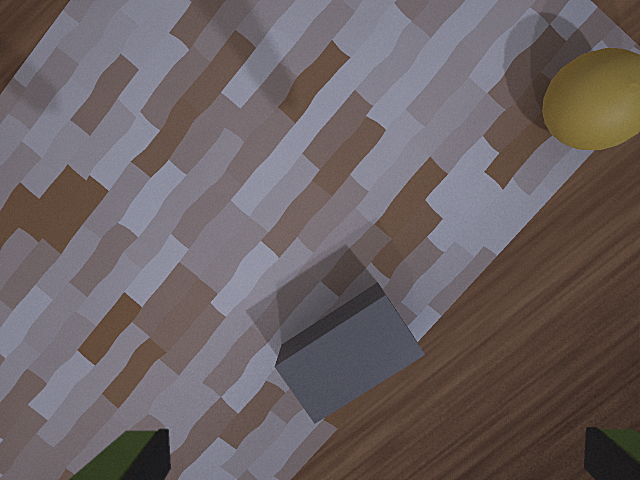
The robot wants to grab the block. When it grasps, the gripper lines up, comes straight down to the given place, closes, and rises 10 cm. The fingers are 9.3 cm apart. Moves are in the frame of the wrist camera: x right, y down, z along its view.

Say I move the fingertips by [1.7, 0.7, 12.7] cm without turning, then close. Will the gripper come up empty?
Yes.

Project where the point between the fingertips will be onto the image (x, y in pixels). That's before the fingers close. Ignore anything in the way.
[374, 340]

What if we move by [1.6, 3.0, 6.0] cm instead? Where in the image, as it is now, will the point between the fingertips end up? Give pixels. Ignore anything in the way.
[395, 444]

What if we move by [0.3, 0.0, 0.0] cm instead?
[389, 448]

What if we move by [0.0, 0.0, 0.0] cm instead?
[375, 447]

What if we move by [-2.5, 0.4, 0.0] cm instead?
[263, 467]

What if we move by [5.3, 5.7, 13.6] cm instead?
[436, 424]
